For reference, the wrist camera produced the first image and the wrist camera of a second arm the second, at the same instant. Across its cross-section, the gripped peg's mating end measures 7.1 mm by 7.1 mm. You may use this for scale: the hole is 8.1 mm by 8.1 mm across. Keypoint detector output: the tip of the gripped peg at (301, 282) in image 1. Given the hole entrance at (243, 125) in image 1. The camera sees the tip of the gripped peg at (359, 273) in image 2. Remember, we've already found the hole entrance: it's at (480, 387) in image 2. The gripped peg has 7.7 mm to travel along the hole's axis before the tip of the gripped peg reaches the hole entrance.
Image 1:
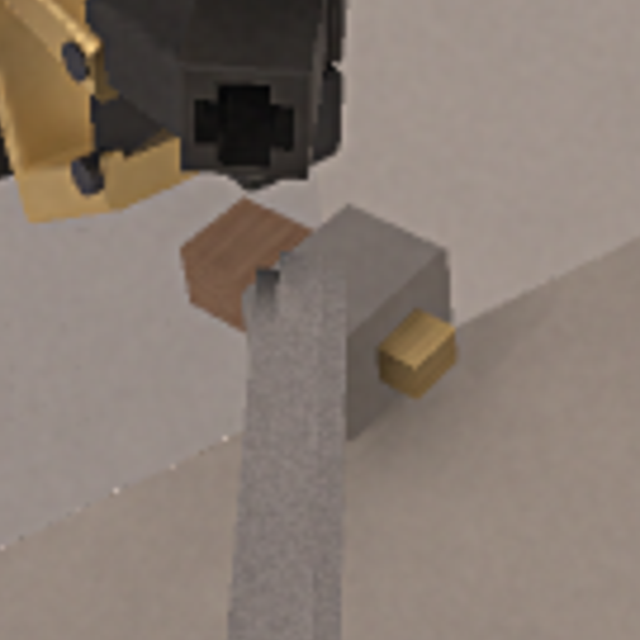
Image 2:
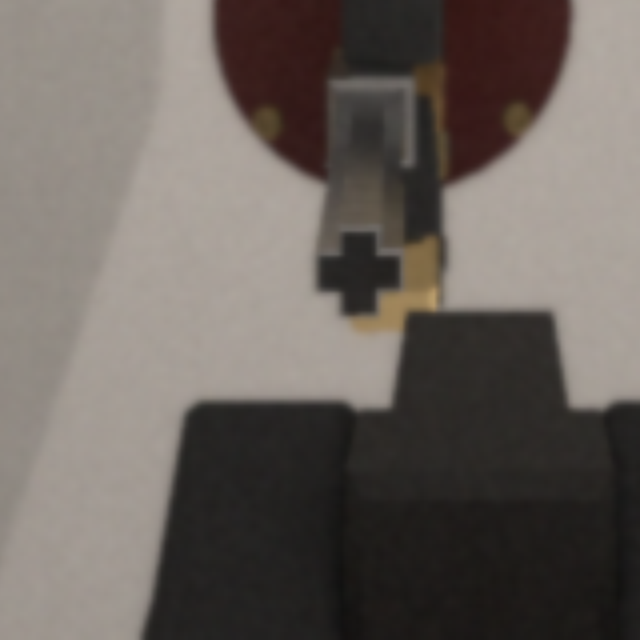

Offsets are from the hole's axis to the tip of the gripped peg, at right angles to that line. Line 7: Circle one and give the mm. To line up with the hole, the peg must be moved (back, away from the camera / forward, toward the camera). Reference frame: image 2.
Back, away from the camera, 4.2 mm
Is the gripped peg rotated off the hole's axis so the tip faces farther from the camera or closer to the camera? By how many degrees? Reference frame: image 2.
farther, 3 deg
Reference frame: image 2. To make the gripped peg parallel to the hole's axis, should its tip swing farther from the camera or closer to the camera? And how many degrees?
closer, 3 deg
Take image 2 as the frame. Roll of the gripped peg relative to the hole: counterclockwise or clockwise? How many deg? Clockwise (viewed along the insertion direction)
0 deg
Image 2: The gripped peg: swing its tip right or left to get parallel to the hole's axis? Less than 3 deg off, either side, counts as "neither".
left
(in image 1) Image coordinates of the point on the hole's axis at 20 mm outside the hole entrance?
(209, 284)
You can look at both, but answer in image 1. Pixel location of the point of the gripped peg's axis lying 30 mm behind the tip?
(286, 606)
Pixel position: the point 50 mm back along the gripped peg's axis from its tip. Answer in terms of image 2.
(371, 117)
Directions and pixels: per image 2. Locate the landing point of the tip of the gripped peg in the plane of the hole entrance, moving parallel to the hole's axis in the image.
(349, 305)
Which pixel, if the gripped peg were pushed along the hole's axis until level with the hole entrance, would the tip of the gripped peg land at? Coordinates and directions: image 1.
(309, 223)
